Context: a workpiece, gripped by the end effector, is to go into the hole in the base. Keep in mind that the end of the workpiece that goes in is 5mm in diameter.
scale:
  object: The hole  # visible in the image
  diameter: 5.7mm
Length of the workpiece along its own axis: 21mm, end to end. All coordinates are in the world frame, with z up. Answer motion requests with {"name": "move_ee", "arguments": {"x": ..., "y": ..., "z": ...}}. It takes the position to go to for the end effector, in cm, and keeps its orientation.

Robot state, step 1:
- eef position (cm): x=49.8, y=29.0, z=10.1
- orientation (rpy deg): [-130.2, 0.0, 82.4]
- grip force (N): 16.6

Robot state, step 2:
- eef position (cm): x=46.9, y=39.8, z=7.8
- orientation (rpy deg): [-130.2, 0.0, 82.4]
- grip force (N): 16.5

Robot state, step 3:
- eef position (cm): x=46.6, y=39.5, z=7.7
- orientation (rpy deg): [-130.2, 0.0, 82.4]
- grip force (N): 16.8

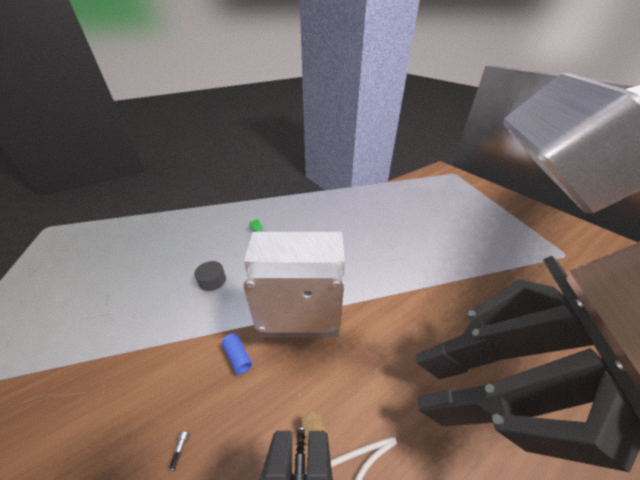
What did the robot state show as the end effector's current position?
x=46.6, y=39.5, z=7.7

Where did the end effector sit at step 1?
x=49.8, y=29.0, z=10.1
